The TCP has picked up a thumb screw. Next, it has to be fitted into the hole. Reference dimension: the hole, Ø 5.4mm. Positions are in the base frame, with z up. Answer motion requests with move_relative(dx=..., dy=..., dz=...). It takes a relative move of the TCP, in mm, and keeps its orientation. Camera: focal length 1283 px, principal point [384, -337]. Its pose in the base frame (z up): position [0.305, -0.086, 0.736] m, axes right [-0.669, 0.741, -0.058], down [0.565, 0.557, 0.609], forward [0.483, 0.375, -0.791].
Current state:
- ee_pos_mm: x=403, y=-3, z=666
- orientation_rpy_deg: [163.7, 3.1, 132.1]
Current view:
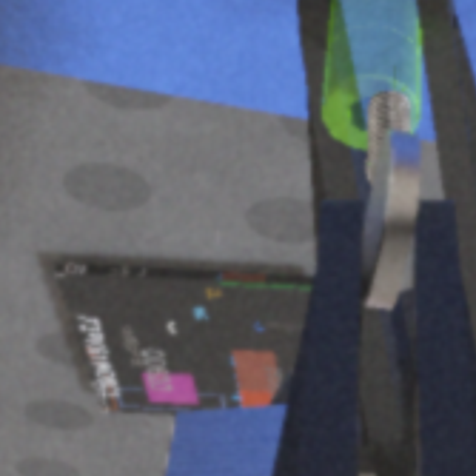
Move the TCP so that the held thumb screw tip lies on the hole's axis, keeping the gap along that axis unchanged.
move_relative(dx=3, dy=0, dz=1)

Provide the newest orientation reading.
[163.7, 3.1, 132.1]

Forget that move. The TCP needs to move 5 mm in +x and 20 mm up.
move_relative(dx=5, dy=0, dz=20)
